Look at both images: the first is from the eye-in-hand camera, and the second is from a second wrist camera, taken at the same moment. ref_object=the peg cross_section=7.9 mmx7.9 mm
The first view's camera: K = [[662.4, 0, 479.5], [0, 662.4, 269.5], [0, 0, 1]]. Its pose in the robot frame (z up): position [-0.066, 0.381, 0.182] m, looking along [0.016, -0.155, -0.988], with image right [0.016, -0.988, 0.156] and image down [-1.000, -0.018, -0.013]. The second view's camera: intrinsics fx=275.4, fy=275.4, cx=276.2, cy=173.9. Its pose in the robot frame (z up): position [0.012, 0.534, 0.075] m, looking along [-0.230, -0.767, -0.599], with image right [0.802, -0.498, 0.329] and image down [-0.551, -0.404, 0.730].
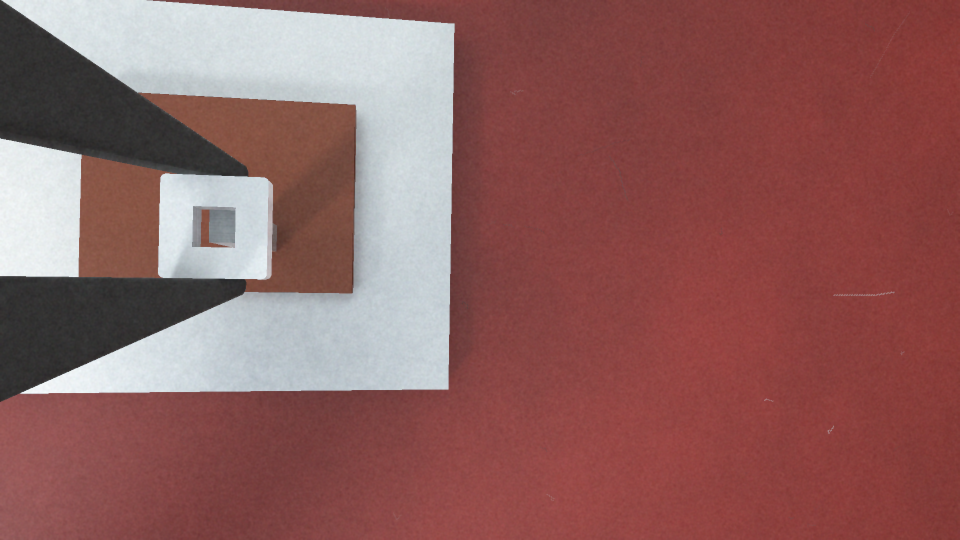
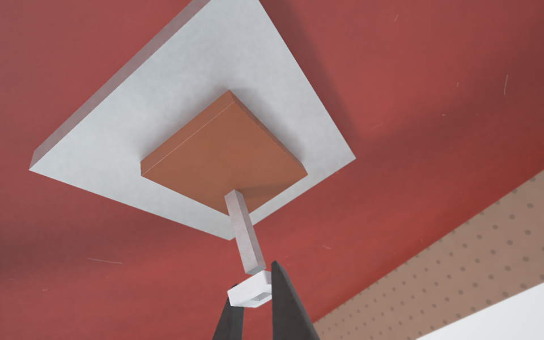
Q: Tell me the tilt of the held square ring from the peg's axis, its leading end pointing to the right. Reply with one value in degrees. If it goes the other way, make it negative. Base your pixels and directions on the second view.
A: 0.0

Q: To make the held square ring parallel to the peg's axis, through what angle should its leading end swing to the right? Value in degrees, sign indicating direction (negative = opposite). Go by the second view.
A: 0.0

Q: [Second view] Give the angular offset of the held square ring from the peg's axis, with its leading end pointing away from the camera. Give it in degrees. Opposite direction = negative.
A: 0.0

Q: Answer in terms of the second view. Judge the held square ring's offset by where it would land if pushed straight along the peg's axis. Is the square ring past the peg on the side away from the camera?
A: Yes

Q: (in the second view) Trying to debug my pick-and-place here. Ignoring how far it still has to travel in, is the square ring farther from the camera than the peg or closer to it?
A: Farther
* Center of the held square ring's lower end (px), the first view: (221, 229)
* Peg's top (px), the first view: (227, 225)
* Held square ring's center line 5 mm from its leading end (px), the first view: (216, 227)
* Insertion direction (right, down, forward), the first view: [-0.16, 0.01, 0.99]
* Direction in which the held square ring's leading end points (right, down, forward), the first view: [-0.16, 0.01, 0.99]
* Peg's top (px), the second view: (256, 270)
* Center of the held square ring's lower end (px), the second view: (257, 282)
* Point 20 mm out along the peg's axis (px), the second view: (268, 311)
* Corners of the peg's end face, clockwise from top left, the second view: (245, 273), (258, 265), (266, 267), (254, 275)
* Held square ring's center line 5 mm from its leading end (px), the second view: (260, 293)
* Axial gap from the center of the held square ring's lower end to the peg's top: 5.7 mm
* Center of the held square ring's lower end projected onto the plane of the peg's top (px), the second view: (254, 271)
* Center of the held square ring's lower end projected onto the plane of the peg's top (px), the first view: (227, 231)

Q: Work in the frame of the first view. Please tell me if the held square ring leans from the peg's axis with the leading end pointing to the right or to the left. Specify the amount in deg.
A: 0.0°

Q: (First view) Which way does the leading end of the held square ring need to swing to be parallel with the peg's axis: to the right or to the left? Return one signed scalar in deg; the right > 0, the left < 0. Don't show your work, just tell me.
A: 0.0
